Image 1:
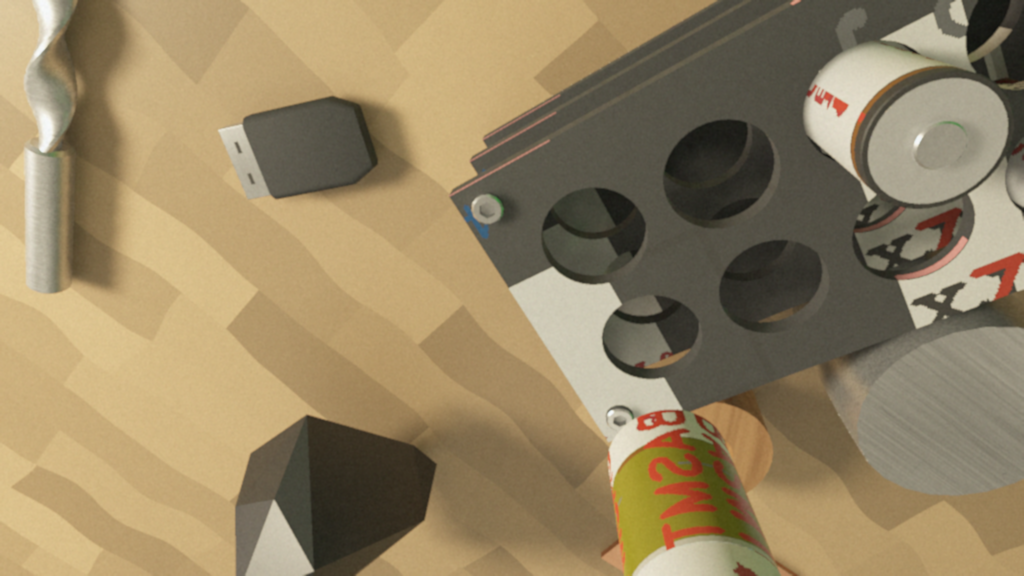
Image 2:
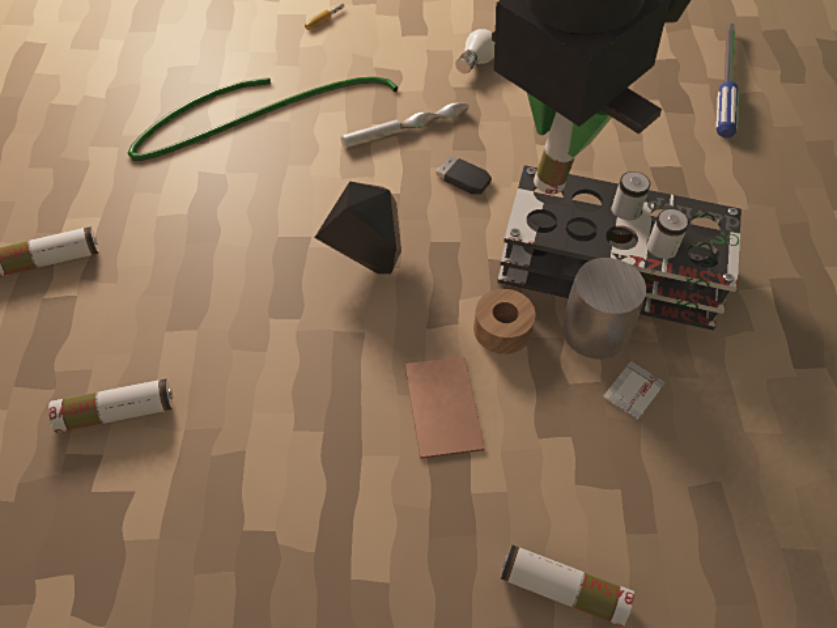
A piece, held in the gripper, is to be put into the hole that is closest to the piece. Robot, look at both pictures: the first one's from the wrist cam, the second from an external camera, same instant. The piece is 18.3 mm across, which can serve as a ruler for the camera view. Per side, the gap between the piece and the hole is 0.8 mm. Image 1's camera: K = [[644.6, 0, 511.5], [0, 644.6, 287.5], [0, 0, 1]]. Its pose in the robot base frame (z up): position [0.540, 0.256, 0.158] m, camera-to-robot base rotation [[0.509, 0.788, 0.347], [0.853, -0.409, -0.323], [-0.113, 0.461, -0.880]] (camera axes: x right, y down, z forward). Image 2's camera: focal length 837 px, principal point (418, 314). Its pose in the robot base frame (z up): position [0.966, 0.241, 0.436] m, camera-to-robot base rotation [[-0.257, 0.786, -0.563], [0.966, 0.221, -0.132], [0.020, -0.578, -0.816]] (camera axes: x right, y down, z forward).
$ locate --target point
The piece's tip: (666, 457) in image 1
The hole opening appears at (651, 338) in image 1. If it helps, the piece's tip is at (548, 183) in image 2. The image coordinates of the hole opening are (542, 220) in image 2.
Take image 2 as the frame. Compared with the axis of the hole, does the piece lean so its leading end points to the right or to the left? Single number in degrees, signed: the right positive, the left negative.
-6
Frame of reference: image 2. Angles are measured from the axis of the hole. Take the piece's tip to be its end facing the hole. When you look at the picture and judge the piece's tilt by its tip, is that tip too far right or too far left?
The tip is too far left.
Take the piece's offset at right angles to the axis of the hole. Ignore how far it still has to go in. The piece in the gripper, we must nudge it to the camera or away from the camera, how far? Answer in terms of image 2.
Away from the camera, 0.7 mm.
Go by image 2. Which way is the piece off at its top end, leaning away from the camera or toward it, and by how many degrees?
Away from the camera, 2°
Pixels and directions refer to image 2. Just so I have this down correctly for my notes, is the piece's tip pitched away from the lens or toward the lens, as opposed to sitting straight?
Toward
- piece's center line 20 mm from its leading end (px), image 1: (694, 556)
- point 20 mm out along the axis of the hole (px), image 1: (660, 399)
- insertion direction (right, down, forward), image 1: [0.11, -0.46, 0.88]
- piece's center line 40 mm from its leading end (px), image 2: (567, 132)
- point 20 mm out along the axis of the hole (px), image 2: (546, 198)
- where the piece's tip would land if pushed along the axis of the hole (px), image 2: (540, 221)
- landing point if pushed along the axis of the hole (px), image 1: (650, 342)
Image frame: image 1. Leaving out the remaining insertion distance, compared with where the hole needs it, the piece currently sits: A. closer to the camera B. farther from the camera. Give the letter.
B
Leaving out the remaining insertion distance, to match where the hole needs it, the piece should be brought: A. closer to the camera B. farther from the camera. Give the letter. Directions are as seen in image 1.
A
